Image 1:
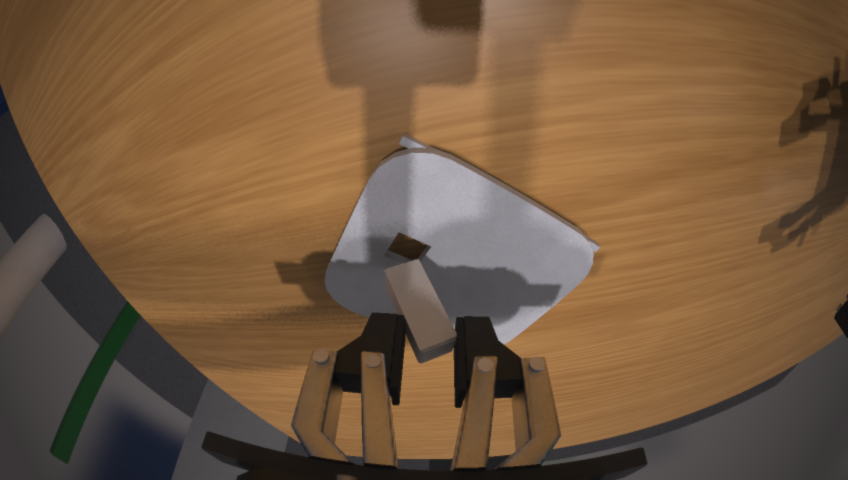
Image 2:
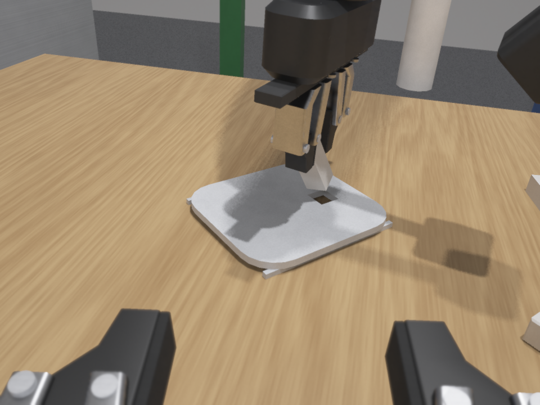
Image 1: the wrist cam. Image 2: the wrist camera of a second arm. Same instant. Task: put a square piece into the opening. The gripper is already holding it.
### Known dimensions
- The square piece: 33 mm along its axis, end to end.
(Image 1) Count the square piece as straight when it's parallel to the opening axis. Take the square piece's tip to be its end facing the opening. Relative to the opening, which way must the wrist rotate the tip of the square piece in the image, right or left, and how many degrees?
Right, 28 degrees
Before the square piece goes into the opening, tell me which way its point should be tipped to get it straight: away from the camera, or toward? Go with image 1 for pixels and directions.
Away
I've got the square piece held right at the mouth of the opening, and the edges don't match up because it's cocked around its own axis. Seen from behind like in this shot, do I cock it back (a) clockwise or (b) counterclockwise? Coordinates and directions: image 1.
a
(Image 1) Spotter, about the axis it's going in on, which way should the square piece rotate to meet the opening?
Clockwise
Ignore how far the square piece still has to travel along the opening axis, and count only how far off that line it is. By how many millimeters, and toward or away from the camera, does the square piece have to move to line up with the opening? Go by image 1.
3 mm toward the camera.
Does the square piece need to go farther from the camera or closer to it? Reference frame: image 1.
Closer to the camera, by 3 mm.
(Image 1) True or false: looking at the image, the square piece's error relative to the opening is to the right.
False
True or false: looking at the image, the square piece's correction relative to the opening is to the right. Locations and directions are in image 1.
True
